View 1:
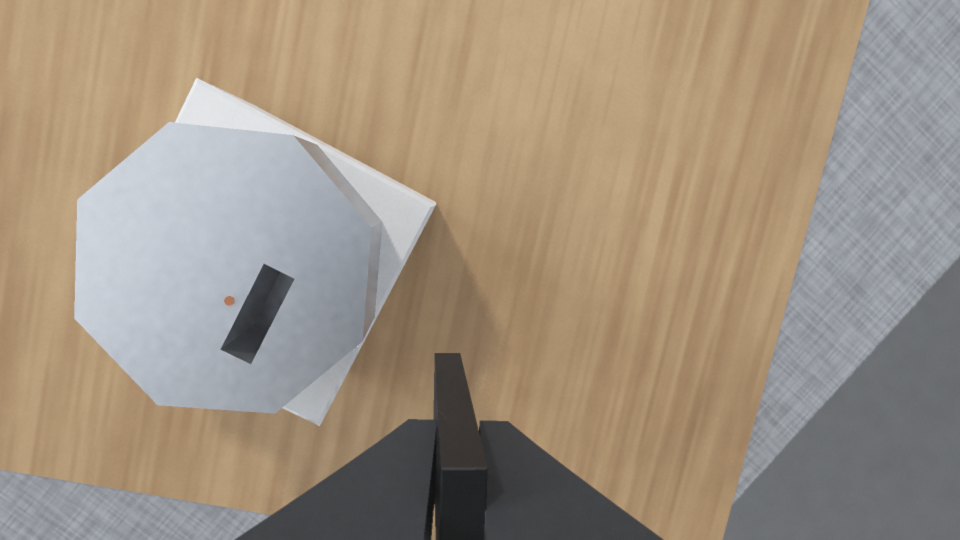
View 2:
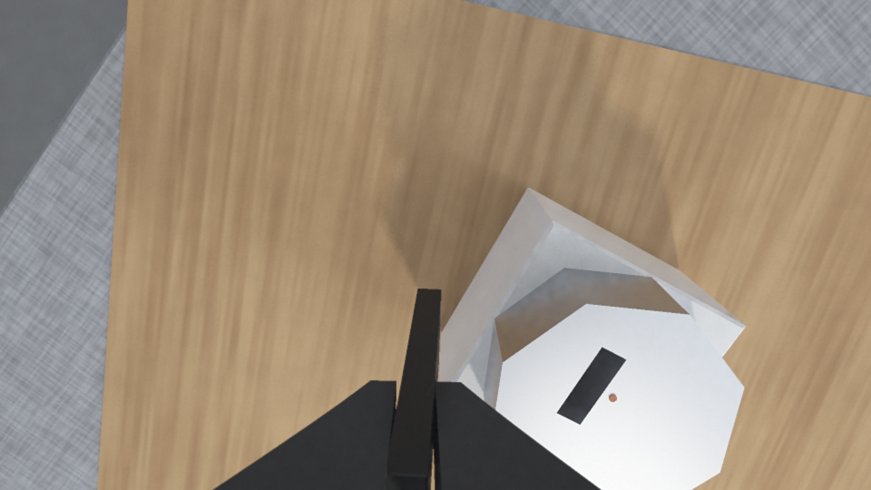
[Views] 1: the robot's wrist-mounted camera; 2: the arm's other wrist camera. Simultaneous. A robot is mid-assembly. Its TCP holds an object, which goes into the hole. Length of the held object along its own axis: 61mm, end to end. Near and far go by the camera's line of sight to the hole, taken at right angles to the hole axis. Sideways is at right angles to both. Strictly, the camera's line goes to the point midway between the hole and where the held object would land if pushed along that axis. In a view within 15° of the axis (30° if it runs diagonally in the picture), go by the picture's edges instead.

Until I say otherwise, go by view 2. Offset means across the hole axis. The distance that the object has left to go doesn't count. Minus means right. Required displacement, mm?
-34.4 mm

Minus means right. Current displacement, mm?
34.4 mm

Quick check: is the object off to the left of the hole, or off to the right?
It's off to the left.

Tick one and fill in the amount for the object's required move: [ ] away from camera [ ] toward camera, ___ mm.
Away from camera, 26.5 mm

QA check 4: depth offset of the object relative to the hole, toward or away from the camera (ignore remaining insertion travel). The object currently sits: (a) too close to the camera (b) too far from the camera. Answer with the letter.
a

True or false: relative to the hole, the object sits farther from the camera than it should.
False

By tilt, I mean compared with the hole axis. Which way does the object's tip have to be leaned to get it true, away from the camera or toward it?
Away

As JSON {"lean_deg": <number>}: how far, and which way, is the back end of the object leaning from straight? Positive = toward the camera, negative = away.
{"lean_deg": -1.6}

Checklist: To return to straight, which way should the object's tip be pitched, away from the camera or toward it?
The tip should be pitched 1.6° away from the camera.

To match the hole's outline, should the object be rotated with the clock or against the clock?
with
